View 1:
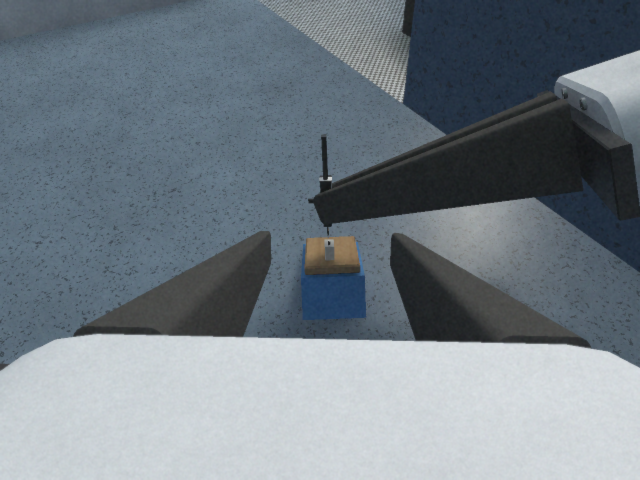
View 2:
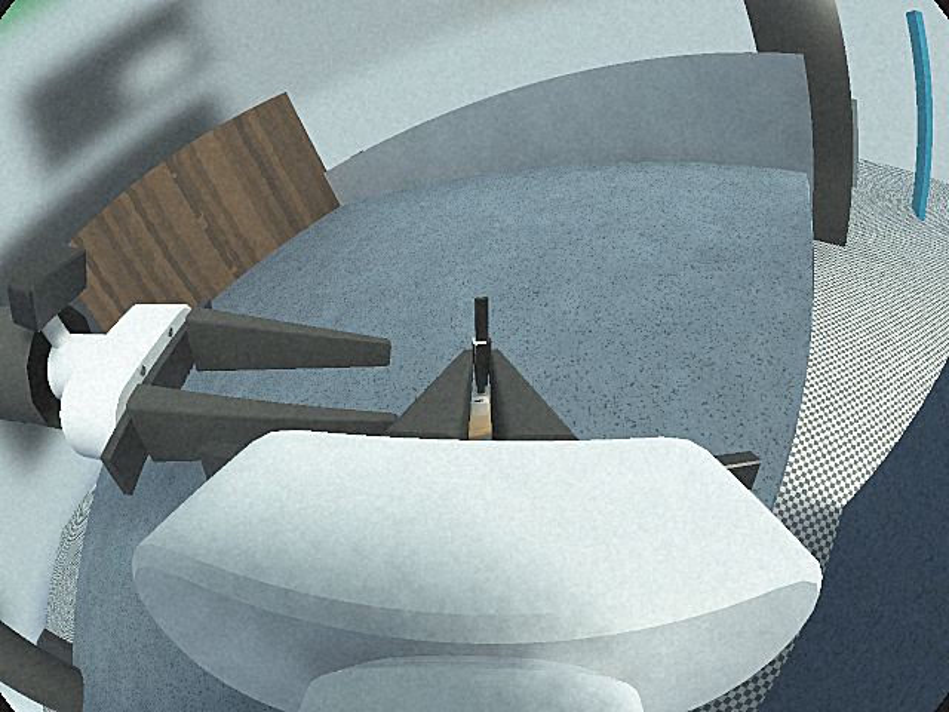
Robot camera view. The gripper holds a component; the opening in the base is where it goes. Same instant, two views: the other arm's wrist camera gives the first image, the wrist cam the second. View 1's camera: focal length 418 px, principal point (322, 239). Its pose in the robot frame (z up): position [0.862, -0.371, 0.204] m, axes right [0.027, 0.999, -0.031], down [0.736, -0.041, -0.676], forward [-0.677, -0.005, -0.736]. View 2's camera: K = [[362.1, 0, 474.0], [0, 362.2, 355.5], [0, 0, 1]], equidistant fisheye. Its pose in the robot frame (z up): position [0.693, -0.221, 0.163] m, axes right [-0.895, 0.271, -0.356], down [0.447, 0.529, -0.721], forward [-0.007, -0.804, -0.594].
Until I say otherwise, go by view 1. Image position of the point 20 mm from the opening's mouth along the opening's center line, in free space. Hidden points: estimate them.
(328, 210)

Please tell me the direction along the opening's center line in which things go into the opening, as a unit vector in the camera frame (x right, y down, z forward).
[0.04, 0.91, 0.42]

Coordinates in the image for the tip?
(328, 236)

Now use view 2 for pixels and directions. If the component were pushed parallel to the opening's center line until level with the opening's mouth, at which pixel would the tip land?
(481, 400)

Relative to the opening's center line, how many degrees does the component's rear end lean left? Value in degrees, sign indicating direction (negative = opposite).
+1

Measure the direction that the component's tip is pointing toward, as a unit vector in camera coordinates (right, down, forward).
[0.01, 0.84, 0.55]

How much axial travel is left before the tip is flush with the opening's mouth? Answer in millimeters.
3.7 mm

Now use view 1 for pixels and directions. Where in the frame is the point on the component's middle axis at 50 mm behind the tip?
(324, 150)

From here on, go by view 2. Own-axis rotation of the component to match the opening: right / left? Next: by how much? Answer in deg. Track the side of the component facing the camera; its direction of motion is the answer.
Hard to tell from this view: probably between 17° left and 23° right. A closer look or another angle would help.

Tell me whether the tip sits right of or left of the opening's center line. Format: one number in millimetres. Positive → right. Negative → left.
+1.0

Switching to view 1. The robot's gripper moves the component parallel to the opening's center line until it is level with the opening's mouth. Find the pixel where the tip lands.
(328, 242)

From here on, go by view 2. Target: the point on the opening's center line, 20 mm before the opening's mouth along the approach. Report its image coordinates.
(480, 371)

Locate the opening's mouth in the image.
(479, 400)

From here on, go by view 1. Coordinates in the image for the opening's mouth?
(329, 243)

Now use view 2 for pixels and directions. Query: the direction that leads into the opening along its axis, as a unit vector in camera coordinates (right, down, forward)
[-0.01, 0.84, 0.55]

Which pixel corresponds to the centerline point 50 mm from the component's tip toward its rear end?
(481, 313)

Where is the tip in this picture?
(481, 394)

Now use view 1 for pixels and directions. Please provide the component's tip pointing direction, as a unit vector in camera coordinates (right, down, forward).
[0.05, 0.90, 0.44]
